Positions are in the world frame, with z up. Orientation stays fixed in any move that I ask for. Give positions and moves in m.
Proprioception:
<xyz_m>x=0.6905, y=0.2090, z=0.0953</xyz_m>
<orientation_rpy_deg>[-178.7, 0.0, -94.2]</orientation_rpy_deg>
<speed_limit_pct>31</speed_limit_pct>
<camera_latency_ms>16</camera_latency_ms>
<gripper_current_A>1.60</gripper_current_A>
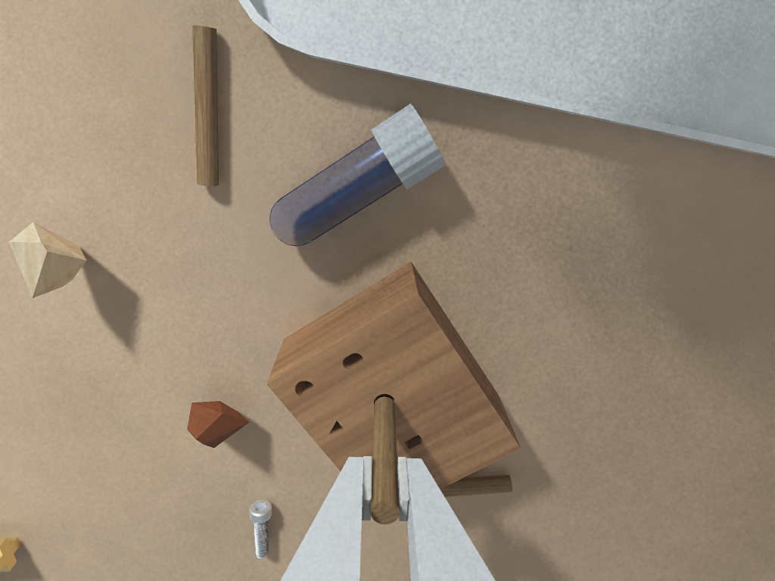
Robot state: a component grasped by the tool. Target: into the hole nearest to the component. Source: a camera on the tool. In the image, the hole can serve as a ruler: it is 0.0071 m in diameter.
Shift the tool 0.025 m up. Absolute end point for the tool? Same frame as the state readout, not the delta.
x=0.6905, y=0.2090, z=0.1203

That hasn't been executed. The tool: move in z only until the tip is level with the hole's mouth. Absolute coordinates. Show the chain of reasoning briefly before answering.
Now at x=0.6905, y=0.2090, z=0.0953
Move by x=0.0000, y=0.0000, z=-0.0015
x: 0.6905 + 0.0000 = 0.6905
y: 0.2090 + 0.0000 = 0.2090
z: 0.0953 - 0.0015 = 0.0938
So: x=0.6905, y=0.2090, z=0.0938
